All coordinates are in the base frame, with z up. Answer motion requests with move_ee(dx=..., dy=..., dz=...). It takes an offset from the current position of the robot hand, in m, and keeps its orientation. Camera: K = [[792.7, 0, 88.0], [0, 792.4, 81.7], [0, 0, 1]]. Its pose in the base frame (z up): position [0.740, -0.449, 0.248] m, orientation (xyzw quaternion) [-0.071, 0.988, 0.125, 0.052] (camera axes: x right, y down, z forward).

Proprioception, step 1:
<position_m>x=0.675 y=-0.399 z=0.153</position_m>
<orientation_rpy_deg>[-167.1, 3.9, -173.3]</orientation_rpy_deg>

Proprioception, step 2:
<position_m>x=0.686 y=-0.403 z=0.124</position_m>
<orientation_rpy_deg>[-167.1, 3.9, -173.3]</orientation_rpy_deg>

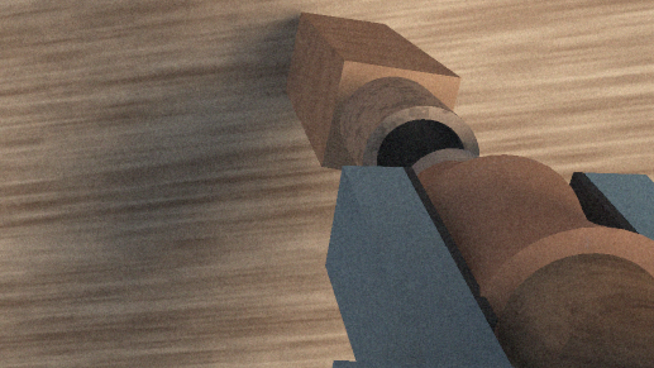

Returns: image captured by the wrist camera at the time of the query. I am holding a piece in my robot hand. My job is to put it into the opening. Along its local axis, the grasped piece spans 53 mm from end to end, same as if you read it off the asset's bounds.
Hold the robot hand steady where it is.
move_ee(dx=0.000, dy=0.000, dz=0.000)

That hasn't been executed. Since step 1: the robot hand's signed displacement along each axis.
x=0.011 y=-0.004 z=-0.029

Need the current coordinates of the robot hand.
x=0.686 y=-0.403 z=0.124

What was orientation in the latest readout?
[-167.1, 3.9, -173.3]
